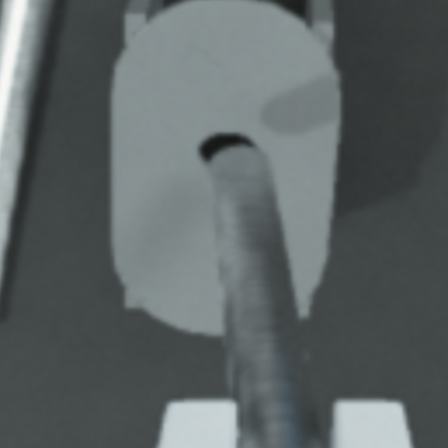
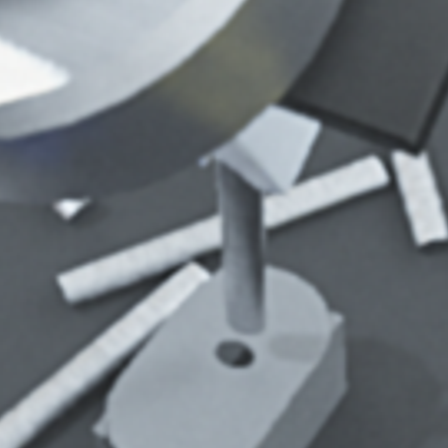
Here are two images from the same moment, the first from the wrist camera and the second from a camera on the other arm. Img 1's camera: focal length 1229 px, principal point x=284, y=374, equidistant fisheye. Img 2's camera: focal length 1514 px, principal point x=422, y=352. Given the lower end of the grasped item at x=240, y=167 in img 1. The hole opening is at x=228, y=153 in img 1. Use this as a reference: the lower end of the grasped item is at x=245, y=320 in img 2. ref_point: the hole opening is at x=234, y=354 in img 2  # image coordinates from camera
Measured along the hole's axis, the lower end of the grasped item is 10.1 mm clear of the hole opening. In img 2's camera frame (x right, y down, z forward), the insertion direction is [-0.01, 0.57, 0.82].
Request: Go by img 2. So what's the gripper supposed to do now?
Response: Tilt the grasped item's back end 3° to the left and 5° away from the viewer, pivoting on its leading end. Twist it 4° clockwise, as seen from its back end. Shift the grasped item 3 mm to the left and 1 mm toward the viewer. Then slide it straight in.
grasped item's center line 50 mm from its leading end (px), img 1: x=270, y=385
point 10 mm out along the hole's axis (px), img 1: x=225, y=183
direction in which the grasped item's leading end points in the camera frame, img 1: [-0.09, -0.61, 0.79]
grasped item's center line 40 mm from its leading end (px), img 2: x=242, y=208
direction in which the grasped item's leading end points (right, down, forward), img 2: [-0.08, 0.50, 0.86]
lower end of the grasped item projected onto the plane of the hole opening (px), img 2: x=249, y=348
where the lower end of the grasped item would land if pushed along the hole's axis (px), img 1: x=242, y=137

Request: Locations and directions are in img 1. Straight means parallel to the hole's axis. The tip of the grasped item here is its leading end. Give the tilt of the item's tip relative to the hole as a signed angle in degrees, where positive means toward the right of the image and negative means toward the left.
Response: -6°

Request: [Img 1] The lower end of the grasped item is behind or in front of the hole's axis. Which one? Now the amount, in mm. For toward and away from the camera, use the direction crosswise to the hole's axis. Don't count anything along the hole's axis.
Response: in front, 3 mm

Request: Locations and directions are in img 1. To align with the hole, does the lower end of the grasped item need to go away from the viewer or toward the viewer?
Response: away
